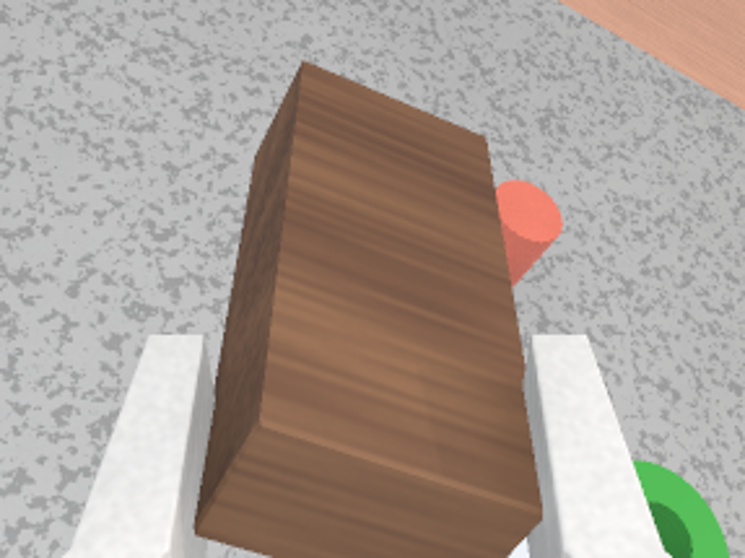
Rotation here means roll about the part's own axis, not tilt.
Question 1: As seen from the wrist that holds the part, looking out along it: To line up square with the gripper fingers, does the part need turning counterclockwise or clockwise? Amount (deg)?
Counterclockwise, 25.9 degrees

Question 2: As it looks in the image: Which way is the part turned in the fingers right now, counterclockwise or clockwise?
Clockwise
